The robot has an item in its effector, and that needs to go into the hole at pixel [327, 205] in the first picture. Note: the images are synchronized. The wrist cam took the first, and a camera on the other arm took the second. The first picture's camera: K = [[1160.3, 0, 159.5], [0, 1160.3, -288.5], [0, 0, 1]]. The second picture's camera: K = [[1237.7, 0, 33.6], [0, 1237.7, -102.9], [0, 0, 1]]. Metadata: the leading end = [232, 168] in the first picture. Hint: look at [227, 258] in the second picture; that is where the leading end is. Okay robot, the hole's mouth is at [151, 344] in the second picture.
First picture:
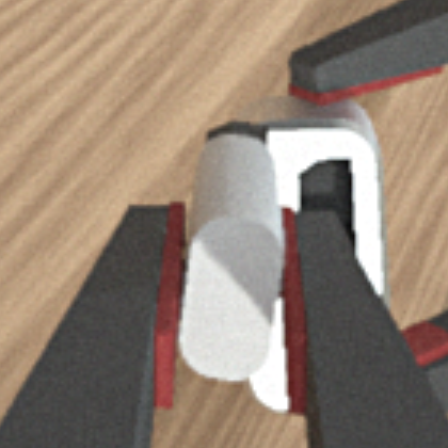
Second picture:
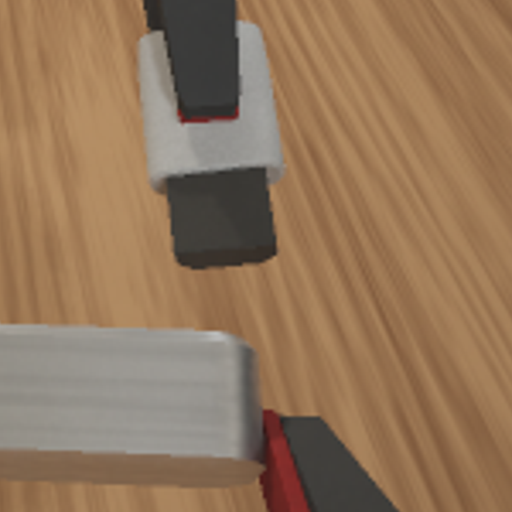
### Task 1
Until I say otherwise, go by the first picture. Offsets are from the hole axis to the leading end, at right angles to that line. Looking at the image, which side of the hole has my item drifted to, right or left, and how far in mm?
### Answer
Left, 15.4 mm
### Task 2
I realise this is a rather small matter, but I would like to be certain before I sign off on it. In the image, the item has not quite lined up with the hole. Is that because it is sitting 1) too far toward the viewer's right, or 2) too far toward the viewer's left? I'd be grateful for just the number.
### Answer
2
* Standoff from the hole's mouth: 17.6 mm
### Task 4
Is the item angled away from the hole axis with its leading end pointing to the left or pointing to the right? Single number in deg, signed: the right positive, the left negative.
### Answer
1
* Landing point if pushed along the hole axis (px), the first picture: [232, 132]
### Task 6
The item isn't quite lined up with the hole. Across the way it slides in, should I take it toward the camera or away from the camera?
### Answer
away
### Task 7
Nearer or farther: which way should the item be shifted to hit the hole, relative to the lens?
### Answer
Farther
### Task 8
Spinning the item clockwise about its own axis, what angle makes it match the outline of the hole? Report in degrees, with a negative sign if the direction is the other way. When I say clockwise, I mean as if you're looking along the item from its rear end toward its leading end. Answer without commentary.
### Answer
-10
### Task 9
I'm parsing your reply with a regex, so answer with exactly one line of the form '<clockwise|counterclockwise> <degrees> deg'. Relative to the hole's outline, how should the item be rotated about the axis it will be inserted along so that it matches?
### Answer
counterclockwise 10 deg
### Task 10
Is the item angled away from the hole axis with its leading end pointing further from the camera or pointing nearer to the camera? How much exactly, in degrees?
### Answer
Nearer, 5°
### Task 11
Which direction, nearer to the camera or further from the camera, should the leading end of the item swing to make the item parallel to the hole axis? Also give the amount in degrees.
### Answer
Further, 5°
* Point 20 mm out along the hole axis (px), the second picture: [149, 206]
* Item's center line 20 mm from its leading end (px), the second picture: [212, 140]
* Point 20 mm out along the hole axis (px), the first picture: [337, 254]
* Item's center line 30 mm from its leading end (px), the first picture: [231, 264]
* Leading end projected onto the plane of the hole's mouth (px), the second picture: [232, 373]
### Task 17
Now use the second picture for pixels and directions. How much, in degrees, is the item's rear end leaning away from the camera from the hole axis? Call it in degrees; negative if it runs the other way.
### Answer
0
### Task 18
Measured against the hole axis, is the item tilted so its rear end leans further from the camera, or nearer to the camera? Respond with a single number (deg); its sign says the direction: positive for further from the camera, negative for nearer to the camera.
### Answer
0
